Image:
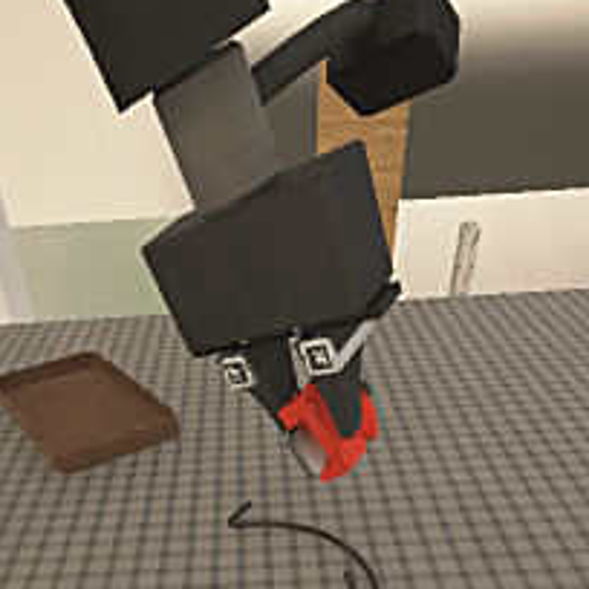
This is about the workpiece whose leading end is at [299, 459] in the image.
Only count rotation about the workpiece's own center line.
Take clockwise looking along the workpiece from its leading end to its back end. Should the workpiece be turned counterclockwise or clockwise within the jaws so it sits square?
clockwise
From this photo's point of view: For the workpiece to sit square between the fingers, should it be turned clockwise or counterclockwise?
clockwise
